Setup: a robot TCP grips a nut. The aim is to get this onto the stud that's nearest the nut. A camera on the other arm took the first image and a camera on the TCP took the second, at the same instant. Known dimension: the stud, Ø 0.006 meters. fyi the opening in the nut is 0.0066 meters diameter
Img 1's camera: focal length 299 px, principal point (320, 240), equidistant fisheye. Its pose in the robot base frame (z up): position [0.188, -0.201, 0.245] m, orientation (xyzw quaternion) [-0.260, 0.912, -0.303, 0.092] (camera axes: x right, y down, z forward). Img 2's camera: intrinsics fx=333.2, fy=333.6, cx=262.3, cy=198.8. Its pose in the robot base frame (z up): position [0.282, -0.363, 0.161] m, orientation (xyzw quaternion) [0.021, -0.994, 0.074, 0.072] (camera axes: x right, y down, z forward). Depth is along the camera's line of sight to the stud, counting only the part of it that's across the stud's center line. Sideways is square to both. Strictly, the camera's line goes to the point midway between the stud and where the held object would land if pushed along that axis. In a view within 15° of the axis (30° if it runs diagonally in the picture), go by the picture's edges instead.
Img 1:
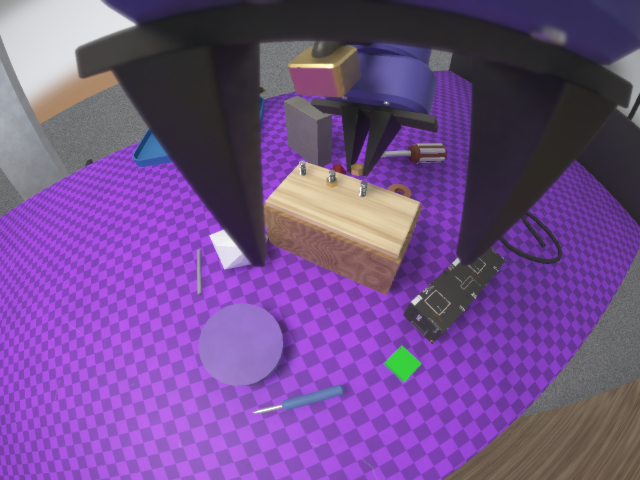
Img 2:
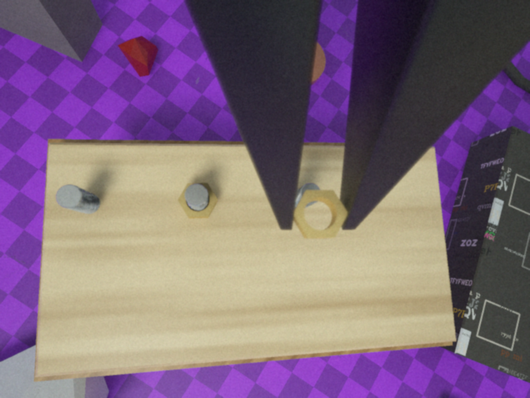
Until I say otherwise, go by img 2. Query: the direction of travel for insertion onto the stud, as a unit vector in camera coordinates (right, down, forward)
[-0.15, 0.15, 0.98]

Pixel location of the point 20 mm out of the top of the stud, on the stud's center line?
(338, 177)

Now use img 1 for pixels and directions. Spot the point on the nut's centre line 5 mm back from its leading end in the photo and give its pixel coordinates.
(357, 167)

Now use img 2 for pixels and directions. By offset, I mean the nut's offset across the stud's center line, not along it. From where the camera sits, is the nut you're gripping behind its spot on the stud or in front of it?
In front

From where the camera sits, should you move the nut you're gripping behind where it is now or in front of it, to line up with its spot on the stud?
Behind

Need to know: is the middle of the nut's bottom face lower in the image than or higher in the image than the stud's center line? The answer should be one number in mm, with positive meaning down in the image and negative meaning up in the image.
+5

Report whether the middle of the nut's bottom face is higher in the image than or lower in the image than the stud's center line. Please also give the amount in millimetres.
Lower, 5 mm

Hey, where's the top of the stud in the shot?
(311, 193)

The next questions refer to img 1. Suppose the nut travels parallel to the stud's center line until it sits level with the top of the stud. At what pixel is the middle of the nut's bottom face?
(356, 186)

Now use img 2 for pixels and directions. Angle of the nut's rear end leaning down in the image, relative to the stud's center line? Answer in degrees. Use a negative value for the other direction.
-4

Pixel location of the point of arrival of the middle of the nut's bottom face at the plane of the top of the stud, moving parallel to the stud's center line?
(297, 221)

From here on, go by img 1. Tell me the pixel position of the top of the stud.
(364, 183)

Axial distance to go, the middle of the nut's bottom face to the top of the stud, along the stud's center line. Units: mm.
16 mm

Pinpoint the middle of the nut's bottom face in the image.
(357, 172)

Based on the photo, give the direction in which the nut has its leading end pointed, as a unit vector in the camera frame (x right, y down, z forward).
[0.14, 0.65, 0.74]

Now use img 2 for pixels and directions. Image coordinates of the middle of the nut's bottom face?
(316, 216)

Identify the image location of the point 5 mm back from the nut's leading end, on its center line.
(320, 213)

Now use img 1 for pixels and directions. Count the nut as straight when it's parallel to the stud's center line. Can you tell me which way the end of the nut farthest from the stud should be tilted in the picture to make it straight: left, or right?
Right

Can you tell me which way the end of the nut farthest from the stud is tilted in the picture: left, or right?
Left

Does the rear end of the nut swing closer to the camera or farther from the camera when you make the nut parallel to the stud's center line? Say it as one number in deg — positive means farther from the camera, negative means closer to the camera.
-3

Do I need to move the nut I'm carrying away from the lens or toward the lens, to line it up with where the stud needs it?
I need to move it away from the lens.

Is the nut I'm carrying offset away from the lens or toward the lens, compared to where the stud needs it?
It's offset toward the lens.
